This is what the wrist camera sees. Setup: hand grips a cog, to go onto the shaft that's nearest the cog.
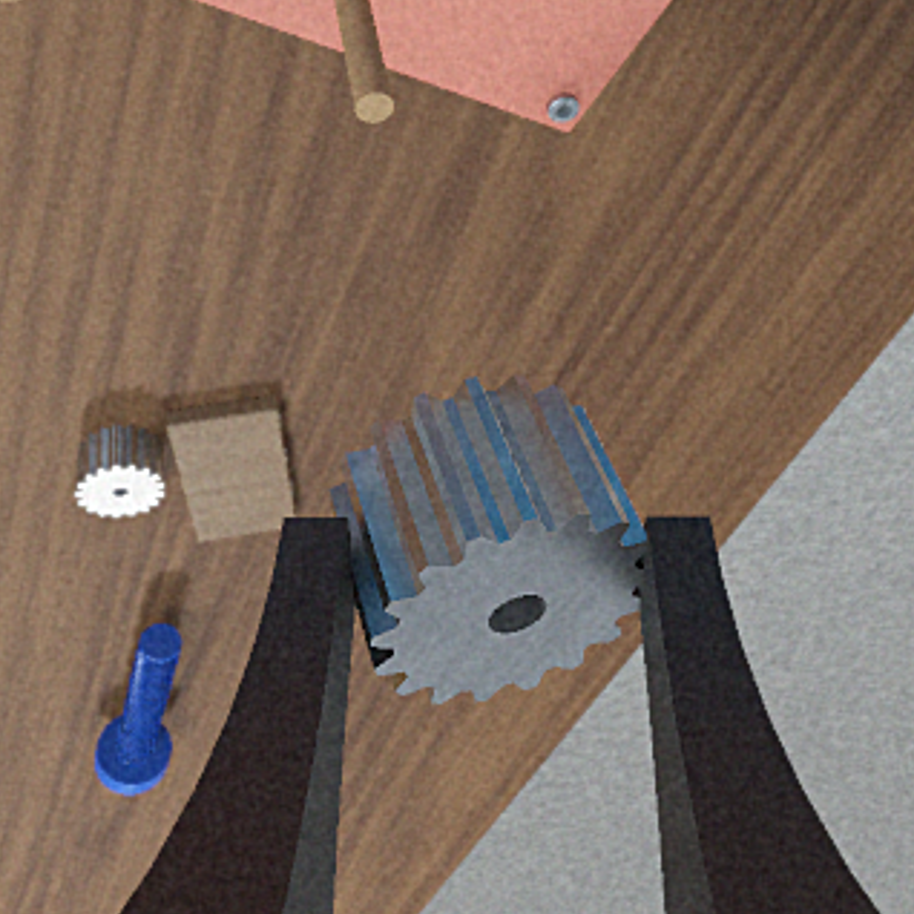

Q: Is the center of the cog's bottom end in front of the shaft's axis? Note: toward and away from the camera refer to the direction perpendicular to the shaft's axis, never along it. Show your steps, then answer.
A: Leading end at x=462, y=473, shaft at x=374, y=108
Gap along the axis ≈ 59.2 mm
Pushed straight on, it lands at x=380, y=96
Its miss has a component of 9.9 px toward the viewer
Scale that way ≈ 5.89 px/mm
Offset = 9.9 / 5.89 = 1.7 mm
Answer: yes
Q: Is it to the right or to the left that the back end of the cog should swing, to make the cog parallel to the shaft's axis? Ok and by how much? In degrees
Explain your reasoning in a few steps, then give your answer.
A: Leading end at x=462, y=473
10 mm back along its center line: x=494, y=555
If it were straight, that would be at x=482, y=562
The difference has a component of 13.6 px to the right
At about 10.79 px/mm, that's 13.6 / 10.79 = 1.3 mm
Its back end leans asin(1.3 / 10) = 7° that way, so its leading end points to the left
Answer: left, 7°
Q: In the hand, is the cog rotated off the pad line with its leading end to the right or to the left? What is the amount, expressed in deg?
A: left, 18°
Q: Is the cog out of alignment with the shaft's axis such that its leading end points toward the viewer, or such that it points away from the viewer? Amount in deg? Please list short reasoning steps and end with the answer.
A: Leading end at x=462, y=473
10 mm back along its center line: x=494, y=555
If it were straight, that would be at x=482, y=562
The difference has a component of 3.2 px toward the viewer
At about 5.53 px/mm, that's 3.2 / 5.53 = 0.6 mm
Its back end leans asin(0.6 / 10) = 3° that way, so its leading end points away from the viewer
Answer: away, 3°
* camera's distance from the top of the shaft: 17.0 cm
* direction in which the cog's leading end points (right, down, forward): [-0.30, -0.61, 0.73]
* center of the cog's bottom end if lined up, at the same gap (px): x=455, y=484
